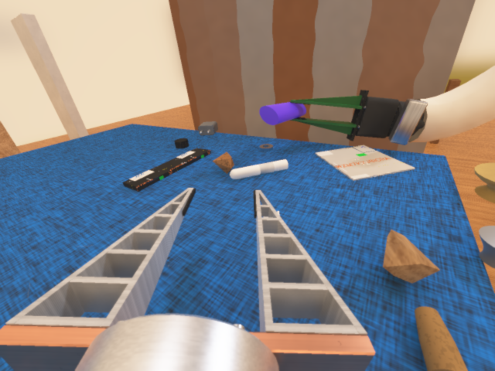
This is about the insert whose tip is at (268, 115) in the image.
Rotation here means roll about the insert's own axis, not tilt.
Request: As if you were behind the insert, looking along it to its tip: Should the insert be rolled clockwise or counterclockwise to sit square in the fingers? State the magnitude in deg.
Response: Clockwise, 26.4°
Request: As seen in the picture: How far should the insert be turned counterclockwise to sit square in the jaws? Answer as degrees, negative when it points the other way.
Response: +26.4
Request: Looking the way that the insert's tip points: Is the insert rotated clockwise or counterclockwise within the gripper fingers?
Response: Counterclockwise
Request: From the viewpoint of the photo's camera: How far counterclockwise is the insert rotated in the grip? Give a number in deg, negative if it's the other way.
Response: -26.4
